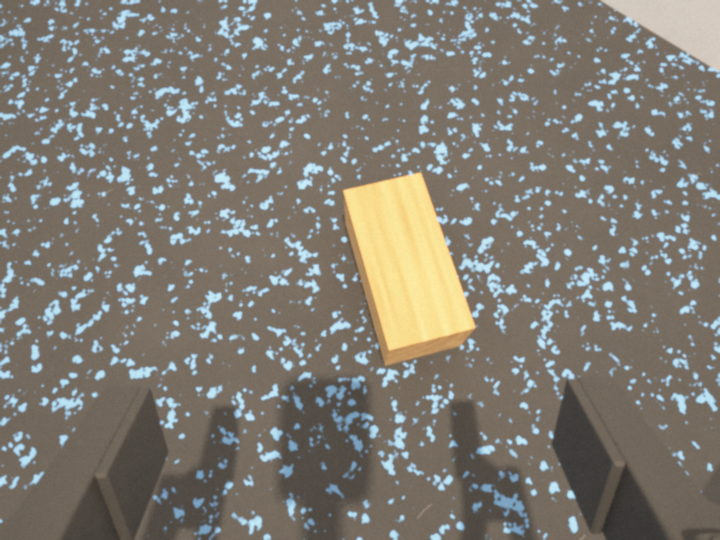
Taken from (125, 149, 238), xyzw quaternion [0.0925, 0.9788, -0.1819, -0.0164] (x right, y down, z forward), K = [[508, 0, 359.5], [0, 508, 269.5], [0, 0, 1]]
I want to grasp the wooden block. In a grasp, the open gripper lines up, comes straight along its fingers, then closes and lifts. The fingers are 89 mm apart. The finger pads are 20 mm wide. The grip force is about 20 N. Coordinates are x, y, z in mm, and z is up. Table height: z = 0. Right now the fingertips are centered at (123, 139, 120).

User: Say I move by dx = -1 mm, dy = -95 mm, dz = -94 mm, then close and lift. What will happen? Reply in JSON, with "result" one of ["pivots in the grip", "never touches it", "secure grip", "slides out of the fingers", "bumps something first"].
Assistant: {"result": "bumps something first"}
